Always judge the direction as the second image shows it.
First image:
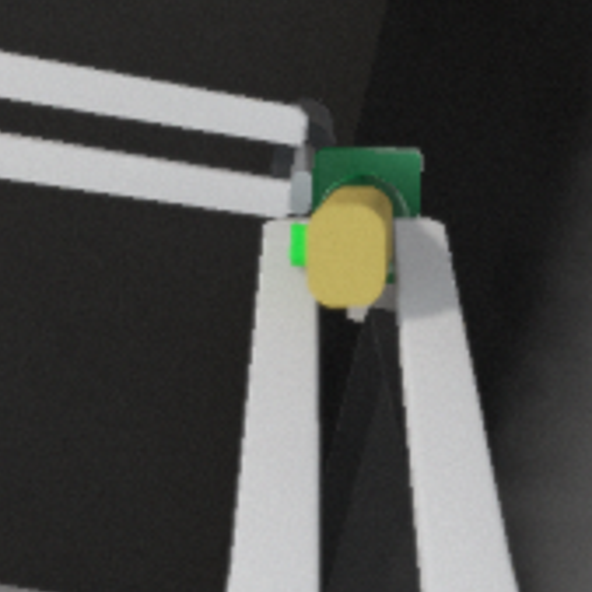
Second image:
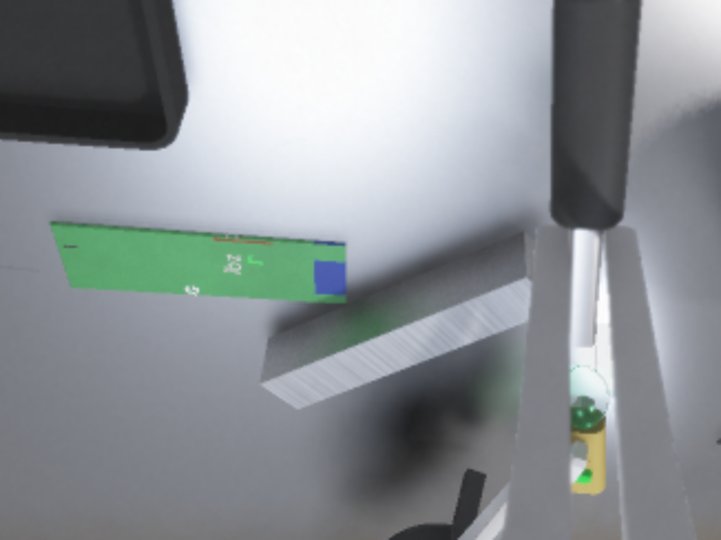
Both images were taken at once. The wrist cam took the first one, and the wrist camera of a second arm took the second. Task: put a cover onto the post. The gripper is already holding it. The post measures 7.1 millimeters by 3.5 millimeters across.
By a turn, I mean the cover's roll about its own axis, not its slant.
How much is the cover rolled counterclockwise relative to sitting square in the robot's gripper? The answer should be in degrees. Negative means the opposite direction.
0.2
